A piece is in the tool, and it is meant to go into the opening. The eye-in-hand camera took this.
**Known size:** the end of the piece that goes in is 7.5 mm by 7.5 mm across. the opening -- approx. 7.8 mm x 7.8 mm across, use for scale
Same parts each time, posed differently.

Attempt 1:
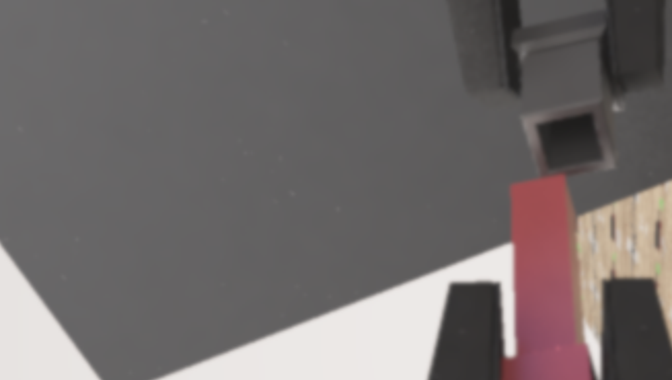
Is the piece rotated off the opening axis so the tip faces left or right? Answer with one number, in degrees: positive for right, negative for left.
-2
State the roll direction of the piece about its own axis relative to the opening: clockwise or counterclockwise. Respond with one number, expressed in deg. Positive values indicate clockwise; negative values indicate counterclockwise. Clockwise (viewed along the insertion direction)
1
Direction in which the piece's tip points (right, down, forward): [-0.03, -0.72, 0.70]

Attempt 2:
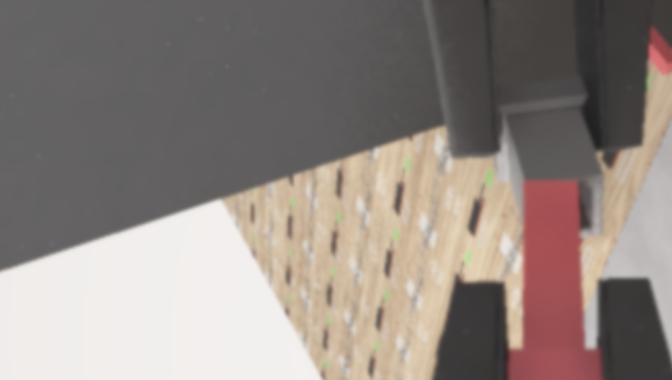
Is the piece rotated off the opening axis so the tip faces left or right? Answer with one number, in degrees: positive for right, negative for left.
10
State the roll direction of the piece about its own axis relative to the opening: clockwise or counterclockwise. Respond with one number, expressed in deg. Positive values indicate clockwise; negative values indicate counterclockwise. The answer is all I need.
2
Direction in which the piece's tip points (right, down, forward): [-0.01, -0.71, 0.71]

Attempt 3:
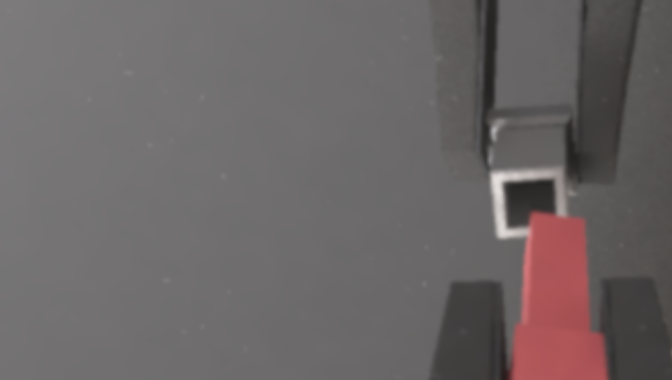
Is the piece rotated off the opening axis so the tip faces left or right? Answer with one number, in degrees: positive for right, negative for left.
0
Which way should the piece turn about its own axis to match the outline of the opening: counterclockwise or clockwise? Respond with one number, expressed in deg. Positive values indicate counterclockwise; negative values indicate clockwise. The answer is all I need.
12
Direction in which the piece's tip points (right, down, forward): [0.01, -0.52, 0.85]

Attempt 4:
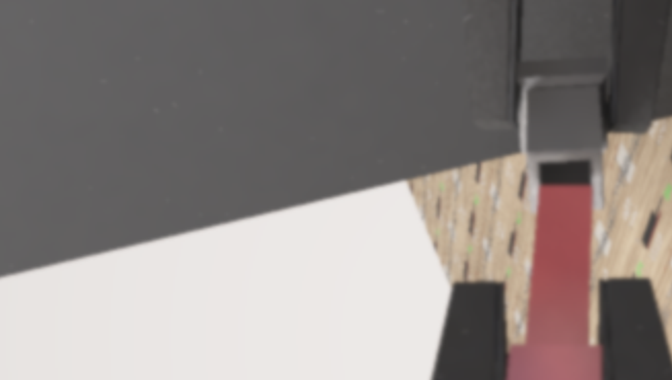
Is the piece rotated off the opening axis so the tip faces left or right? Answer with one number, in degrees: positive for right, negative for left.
3
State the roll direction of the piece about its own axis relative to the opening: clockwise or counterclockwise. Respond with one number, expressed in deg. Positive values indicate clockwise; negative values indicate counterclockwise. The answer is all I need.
2
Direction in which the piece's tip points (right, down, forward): [0.05, -0.68, 0.73]

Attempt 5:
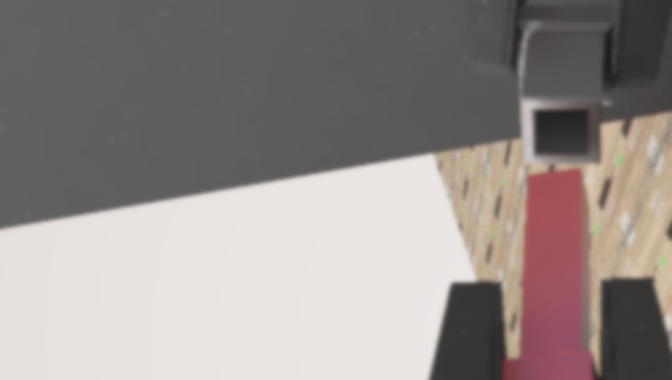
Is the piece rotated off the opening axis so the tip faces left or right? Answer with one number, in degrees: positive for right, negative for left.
-2
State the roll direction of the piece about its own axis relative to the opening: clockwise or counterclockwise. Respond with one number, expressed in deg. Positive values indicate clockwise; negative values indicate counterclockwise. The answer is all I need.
-9
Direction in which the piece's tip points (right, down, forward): [0.02, -0.76, 0.65]

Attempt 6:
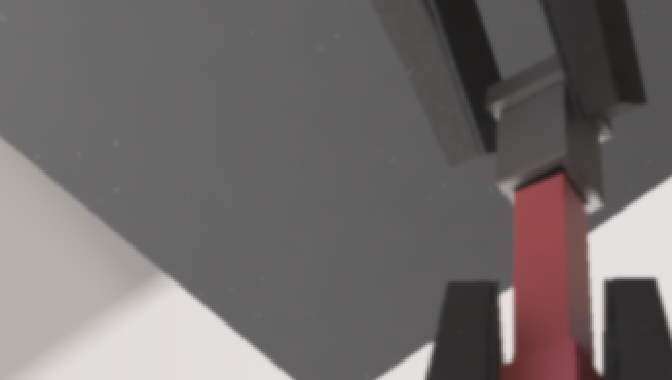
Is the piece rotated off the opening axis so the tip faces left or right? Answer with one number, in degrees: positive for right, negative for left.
0
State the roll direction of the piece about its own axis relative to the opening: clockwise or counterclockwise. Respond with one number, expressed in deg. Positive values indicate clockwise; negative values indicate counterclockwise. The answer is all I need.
3
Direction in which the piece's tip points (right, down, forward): [-0.01, -0.71, 0.71]

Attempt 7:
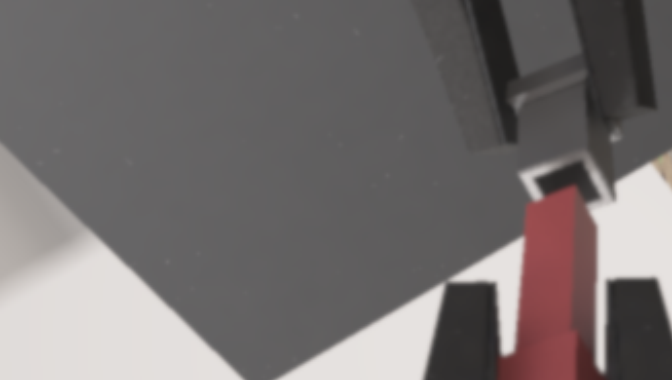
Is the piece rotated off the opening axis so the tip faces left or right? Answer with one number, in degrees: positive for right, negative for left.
3
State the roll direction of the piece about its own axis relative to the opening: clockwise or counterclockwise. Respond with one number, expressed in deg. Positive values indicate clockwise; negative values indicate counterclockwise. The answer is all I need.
-2
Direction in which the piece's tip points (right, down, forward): [0.04, -0.64, 0.76]

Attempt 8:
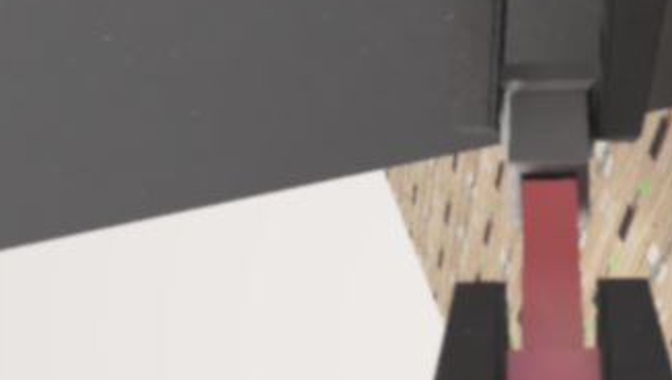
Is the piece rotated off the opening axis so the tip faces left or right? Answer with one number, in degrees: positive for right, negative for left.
0
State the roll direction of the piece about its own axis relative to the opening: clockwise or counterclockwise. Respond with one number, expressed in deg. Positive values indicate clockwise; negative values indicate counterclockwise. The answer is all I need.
0
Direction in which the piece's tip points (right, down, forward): [-0.01, -0.71, 0.71]
